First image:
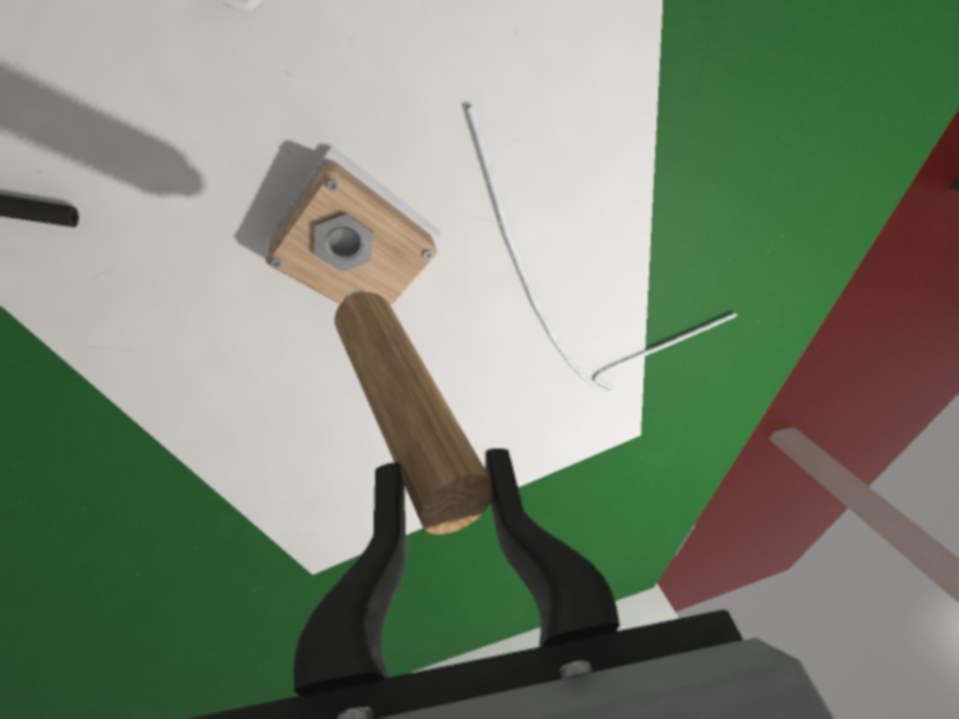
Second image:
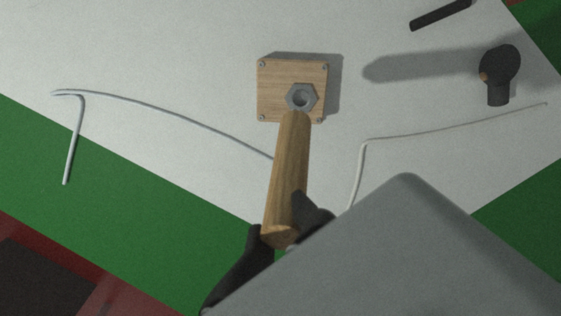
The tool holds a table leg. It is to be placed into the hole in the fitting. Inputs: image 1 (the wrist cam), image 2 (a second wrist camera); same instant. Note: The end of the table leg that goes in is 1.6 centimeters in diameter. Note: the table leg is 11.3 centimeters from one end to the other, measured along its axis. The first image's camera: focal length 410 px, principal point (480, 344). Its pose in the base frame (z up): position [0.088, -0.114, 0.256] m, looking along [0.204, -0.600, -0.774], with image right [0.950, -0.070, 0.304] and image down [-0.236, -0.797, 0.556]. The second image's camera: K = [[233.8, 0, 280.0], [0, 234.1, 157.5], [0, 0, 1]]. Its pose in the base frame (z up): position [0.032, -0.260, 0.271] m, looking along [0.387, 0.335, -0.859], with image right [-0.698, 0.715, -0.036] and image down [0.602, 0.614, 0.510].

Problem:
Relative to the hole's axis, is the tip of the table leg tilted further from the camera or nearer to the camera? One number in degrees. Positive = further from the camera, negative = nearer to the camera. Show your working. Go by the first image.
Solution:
Tip at (358, 306)
50 mm back along its center line: (388, 365)
If it were straight, that would be at (361, 383)
The difference has a component of 14.8 px nearer to the camera
At about 2.09 px/mm, that's 14.8 / 2.09 = 7.1 mm
Its back end leans asin(7.1 / 50) = 8° that way, so its tip points further from the camera
Answer: 8

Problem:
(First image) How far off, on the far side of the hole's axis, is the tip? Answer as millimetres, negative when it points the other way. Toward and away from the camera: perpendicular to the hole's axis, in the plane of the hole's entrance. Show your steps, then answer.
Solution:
Tip at (358, 306), hole at (344, 244)
Gap along the axis ≈ 60.6 mm
Pushed straight in, it lands at (356, 247)
Its miss has a component of 2.0 px further from the camera
Scale that way ≈ 1.67 px/mm
Offset = 2.0 / 1.67 = 1.2 mm
Answer: 1.2

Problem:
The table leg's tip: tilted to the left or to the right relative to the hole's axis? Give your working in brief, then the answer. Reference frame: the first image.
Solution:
Tip at (358, 306)
50 mm back along its center line: (388, 365)
If it were straight, that would be at (361, 383)
The difference has a component of 26.6 px to the right
At about 2.9 px/mm, that's 26.6 / 2.9 = 9.2 mm
Its back end leans asin(9.2 / 50) = 11° that way, so its tip points to the left
Answer: left
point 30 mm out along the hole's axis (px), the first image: (343, 270)
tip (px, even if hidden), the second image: (296, 116)
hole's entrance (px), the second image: (300, 98)
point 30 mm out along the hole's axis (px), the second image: (302, 105)
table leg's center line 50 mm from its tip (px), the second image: (292, 153)
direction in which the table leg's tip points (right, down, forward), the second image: [0.11, -0.61, 0.78]
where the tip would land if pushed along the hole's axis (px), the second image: (294, 101)
